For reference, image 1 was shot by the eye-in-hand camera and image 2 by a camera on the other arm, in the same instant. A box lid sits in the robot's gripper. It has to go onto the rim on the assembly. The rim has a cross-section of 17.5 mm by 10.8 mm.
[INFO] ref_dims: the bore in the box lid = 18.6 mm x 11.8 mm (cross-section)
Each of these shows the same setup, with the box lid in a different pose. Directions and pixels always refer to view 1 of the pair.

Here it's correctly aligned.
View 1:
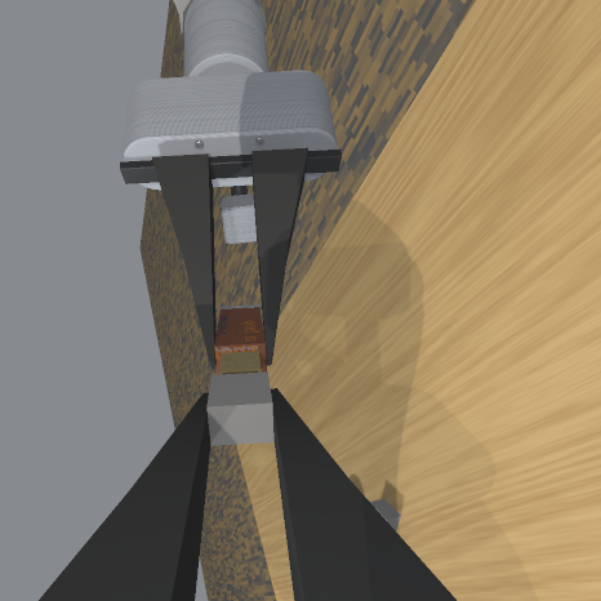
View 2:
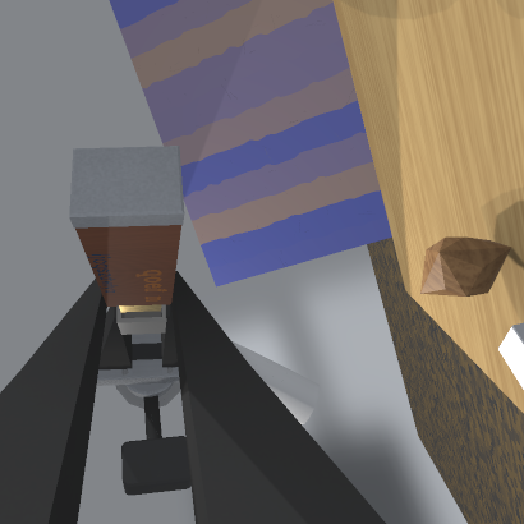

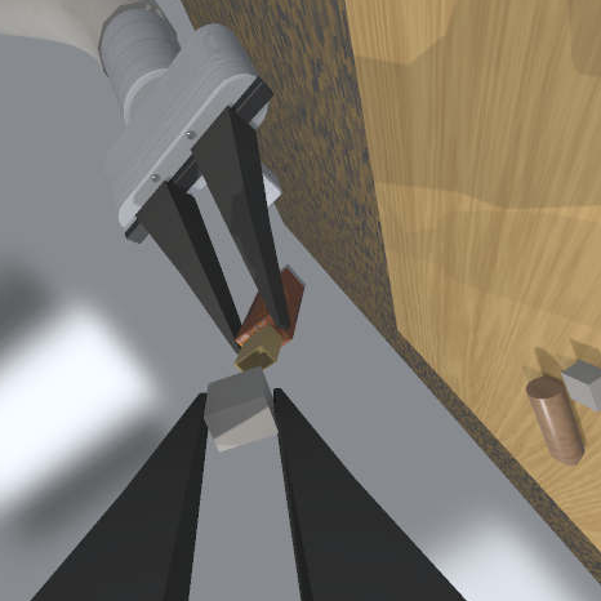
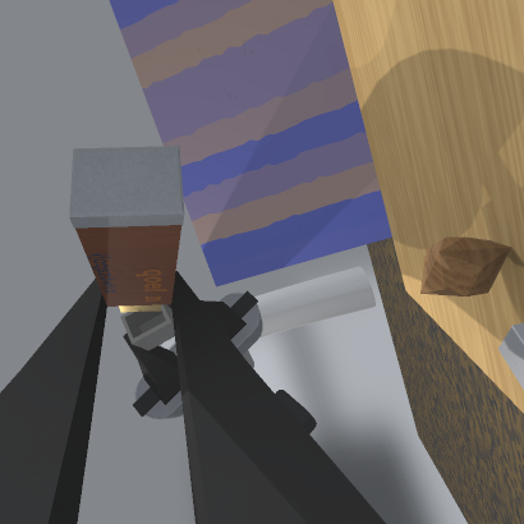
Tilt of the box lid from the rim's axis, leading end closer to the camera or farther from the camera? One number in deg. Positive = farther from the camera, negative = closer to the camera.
14

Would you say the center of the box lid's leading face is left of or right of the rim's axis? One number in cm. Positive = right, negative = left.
-0.16

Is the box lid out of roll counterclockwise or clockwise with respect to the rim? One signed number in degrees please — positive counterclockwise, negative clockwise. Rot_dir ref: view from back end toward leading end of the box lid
-23

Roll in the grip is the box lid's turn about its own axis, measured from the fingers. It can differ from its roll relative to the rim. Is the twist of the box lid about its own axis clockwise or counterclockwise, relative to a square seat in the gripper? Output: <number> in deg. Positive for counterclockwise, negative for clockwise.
17

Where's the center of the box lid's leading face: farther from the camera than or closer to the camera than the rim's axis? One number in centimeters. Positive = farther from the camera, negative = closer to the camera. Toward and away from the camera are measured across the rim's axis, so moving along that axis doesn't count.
-0.23

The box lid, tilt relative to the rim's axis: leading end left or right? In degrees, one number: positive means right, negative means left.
-9
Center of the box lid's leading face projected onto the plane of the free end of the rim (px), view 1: [253, 357]
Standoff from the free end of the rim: 2.58 cm

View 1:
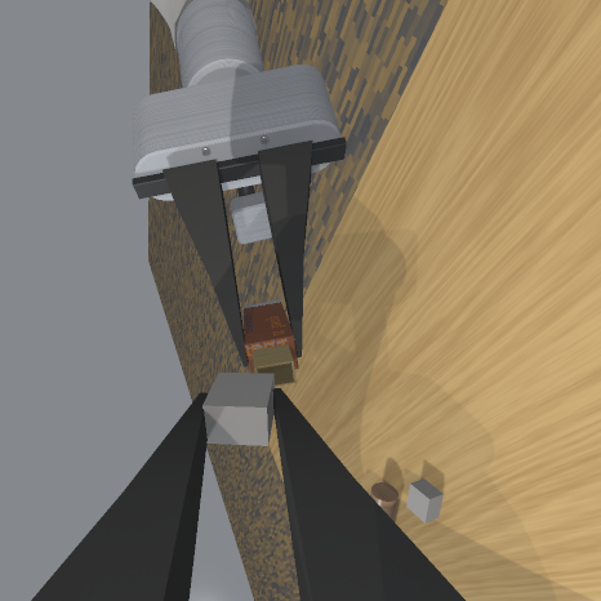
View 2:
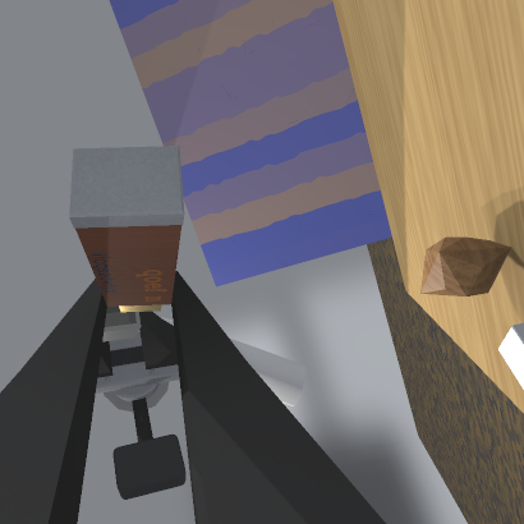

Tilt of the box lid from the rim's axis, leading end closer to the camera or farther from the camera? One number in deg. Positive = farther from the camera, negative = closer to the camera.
-1

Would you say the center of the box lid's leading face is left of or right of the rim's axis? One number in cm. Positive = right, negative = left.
-1.26

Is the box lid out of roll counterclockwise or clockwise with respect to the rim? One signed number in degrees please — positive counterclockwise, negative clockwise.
-7

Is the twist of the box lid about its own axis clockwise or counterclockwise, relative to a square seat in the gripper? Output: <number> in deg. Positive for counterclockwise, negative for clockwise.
0

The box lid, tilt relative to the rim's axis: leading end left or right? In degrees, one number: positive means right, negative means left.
10
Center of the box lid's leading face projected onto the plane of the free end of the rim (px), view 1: [246, 375]
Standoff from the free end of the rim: 1.42 cm
